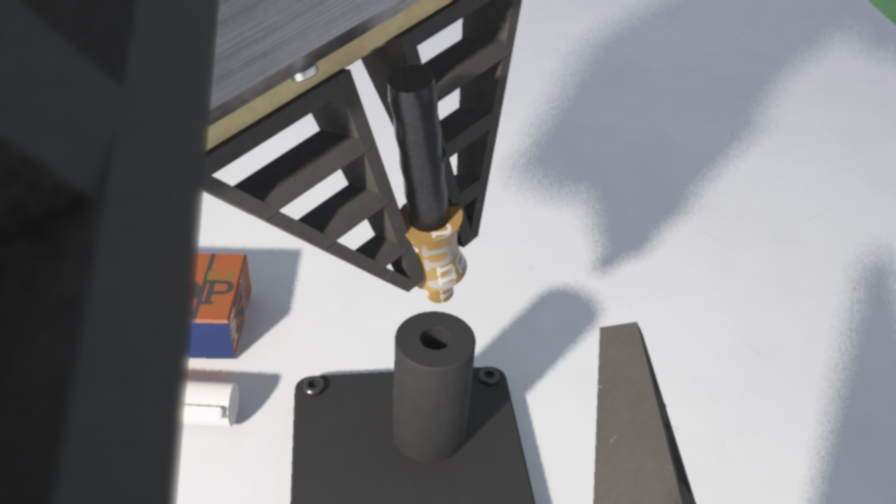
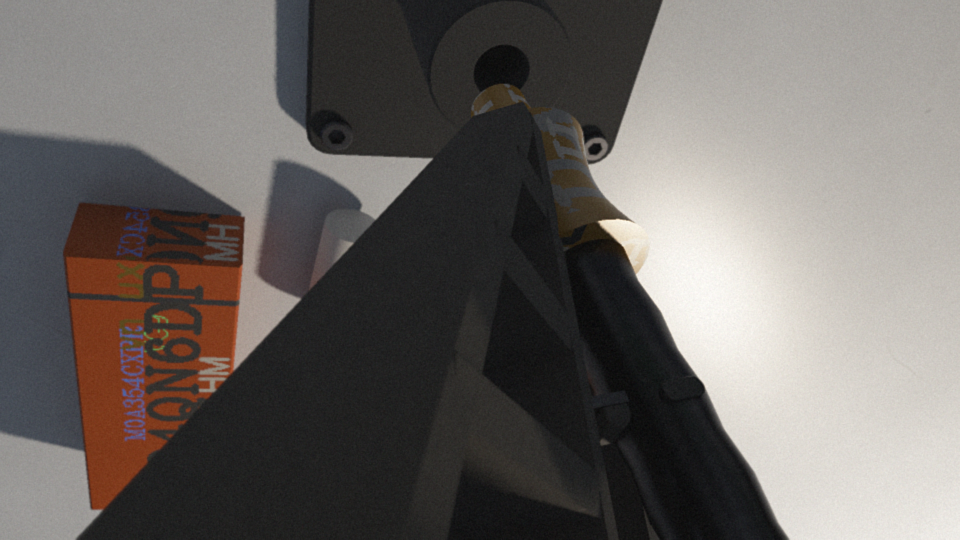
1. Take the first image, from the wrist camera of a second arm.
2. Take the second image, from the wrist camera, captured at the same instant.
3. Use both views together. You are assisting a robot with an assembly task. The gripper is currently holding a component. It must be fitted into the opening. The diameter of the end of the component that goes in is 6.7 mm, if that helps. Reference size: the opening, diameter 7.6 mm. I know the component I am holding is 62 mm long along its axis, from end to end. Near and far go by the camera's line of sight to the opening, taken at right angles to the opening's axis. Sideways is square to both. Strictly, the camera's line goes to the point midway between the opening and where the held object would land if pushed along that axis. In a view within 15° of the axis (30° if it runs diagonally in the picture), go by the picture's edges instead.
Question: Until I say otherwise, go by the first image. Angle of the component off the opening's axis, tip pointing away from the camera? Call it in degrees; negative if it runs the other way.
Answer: 9
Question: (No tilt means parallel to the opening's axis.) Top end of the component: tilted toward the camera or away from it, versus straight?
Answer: Toward
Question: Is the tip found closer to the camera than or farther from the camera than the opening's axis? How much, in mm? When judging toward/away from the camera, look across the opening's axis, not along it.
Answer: farther, 3.7 mm
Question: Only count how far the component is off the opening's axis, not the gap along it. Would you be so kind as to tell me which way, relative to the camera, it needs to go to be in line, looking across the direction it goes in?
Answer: Toward the camera
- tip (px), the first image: [439, 293]
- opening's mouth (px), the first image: [435, 338]
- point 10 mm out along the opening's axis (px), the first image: [437, 308]
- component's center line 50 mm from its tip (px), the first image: [417, 129]
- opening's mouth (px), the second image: [501, 72]
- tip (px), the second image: [496, 106]
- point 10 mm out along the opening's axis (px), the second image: [520, 108]
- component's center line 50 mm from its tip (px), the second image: [702, 499]
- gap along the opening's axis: 11.6 mm
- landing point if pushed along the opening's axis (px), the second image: [476, 63]
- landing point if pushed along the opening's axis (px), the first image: [437, 327]
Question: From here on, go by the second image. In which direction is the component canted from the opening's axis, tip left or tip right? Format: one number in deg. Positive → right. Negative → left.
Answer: -1
